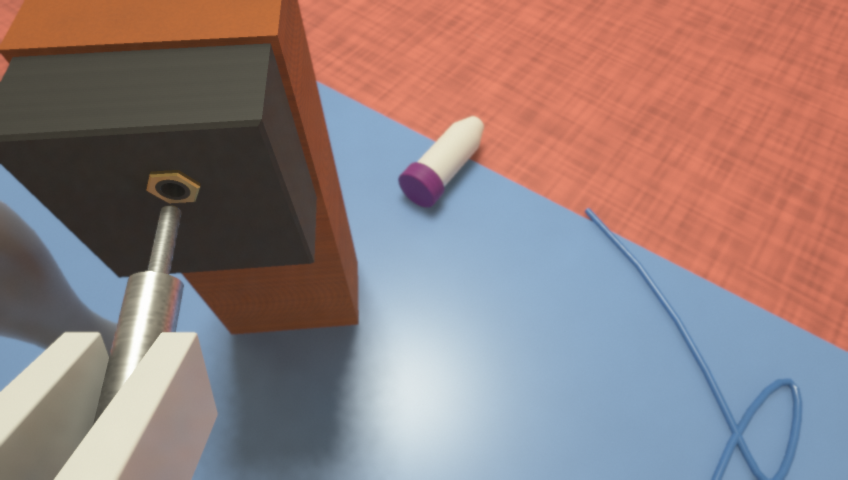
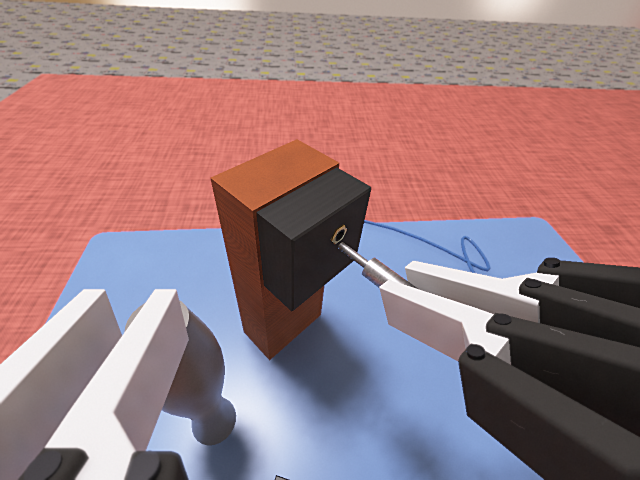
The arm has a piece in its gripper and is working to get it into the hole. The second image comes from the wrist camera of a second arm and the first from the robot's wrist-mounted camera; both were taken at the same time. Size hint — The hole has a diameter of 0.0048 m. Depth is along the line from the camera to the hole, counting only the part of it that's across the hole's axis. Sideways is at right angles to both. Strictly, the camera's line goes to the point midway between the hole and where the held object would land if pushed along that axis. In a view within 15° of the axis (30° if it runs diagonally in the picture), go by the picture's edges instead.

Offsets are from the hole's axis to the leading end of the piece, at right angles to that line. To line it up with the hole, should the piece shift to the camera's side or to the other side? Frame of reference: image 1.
the camera's side
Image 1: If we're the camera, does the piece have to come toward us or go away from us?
toward us
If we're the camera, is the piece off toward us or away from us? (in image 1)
away from us
